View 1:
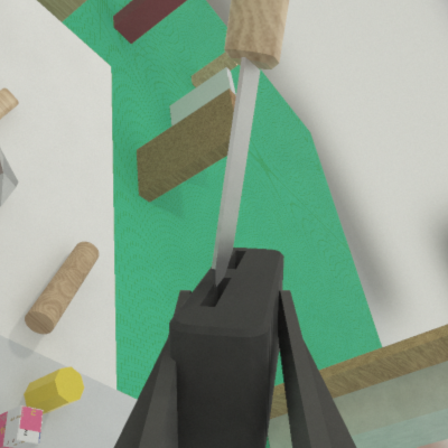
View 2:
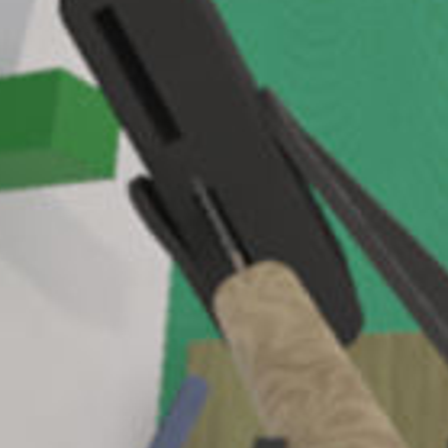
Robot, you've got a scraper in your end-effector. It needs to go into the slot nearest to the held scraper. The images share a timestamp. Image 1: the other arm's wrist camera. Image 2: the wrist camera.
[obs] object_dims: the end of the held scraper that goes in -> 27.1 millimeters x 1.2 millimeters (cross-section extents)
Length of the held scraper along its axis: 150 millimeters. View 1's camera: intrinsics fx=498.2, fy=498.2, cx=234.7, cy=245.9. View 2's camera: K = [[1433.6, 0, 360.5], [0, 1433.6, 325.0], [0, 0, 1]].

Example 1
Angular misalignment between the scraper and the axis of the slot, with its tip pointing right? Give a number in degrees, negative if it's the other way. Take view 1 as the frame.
-7
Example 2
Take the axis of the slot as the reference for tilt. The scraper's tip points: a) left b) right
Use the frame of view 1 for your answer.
a
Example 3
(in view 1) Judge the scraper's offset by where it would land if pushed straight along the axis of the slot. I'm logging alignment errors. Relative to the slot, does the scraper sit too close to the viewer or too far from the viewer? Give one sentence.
It sits too far from the viewer.
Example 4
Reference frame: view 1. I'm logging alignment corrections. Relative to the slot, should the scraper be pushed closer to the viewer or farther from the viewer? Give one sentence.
It should be pushed closer to the viewer.
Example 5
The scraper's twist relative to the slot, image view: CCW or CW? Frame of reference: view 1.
CW
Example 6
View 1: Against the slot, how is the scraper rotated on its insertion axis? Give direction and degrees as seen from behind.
Clockwise 3°
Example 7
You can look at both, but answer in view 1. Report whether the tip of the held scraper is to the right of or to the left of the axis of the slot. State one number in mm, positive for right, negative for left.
0.8
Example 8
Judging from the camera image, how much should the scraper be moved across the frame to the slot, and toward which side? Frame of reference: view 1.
0.8 mm toward the left
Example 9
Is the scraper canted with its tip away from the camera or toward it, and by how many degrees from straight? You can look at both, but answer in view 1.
Tip away from the camera, 2°
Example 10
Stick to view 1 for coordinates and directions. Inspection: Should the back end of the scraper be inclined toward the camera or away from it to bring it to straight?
The back end should be inclined 2° away from the camera.
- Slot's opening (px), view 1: (216, 290)
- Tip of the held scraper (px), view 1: (219, 281)
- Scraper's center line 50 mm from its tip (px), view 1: (242, 124)
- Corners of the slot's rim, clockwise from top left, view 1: (218, 277), (231, 277), (215, 307), (199, 305)
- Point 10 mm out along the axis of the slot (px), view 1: (217, 259)
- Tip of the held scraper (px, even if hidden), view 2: (217, 225)
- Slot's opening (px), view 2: (236, 252)
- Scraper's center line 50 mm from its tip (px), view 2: (253, 293)
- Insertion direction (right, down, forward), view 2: [-0.11, -0.36, 0.93]
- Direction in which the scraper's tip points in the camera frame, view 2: [-0.22, -0.31, 0.92]
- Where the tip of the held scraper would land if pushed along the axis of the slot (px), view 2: (217, 224)
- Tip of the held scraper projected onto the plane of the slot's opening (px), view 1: (219, 283)
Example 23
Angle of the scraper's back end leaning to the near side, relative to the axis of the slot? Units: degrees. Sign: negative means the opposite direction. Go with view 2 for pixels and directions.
2
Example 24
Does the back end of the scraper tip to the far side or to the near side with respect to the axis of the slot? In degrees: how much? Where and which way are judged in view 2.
Near side, 2°
